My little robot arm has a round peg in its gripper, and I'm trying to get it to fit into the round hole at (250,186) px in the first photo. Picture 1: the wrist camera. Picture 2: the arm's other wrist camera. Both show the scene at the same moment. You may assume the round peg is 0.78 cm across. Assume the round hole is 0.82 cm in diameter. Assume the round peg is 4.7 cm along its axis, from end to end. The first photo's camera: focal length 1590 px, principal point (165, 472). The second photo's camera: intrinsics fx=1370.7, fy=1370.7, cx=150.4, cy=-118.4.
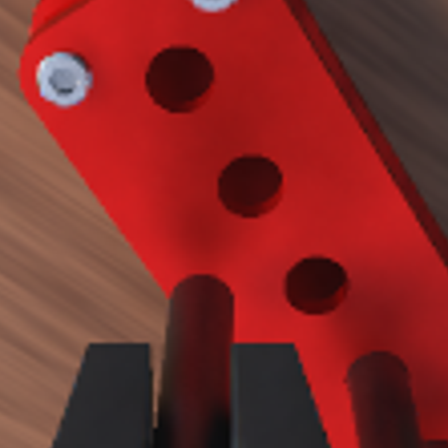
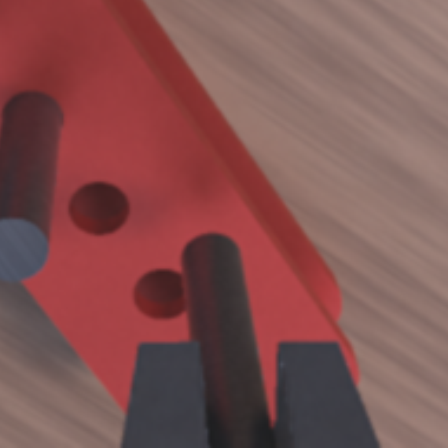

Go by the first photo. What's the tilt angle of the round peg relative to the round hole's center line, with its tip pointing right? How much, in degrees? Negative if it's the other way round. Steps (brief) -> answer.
Tip at (201, 304)
30 mm back along its center line: (193, 421)
If it were straight, that would be at (203, 433)
The difference has a component of 9.5 px left
At about 9.62 px/mm, that's 9.5 / 9.62 = 1.0 mm
Its back end leans asin(1.0 / 30) = 2° that way, so its tip points right
Answer: 2
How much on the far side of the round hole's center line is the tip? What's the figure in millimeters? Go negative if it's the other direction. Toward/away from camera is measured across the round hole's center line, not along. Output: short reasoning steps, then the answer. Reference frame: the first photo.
The first photo: tip at (201, 304), round hole at (250, 186)
The second photo: tip at (211, 258), round hole at (162, 294)
Let g be the gap along the axis, d the offset away from the first photo's camera, and s the offset to the right in the first photo
s ≈ -6.5 mm
In the first photo it looks 13.3 mm out along the axis: 0.38 g + 0.92 d + 0.04 s = 13.3
In the second photo it looks -4.1 mm out along the axis: 0.57 g - 0.82 d + 0.02 s = -4.1
Solving: g = 8.9 mm, d = 11.0 mm
Answer: 11.0
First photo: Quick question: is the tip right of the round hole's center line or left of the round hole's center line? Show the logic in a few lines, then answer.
Tip at (201, 304), round hole at (250, 186)
Gap along the axis ≈ 8.9 mm
Pushed straight in, it lands at (201, 272)
Its miss has a component of 52.9 px left
Scale that way ≈ 8.15 px/mm
Offset = 52.9 / 8.15 = 6.5 mm
Answer: Left
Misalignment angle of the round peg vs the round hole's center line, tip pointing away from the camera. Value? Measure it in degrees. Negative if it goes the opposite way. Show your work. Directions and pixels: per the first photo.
If it were straight, the round peg would be seen about 26° from end-on
It's seen about 24° from end-on
Its back end leans 26 - 24 = 2° towards the camera, so its tip points away from the camera
Answer: 2
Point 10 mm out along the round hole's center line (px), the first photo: (253, 220)
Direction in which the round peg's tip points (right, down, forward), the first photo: [0.05, -0.50, 0.87]
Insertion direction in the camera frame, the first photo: [0.01, -0.54, 0.84]
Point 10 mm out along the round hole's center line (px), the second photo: (164, 340)
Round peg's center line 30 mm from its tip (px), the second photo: (236, 430)
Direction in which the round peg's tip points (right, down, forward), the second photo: [-0.05, -0.35, 0.94]
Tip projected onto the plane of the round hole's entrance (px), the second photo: (207, 220)
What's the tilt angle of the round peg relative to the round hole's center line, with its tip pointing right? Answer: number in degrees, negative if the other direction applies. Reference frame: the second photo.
-2
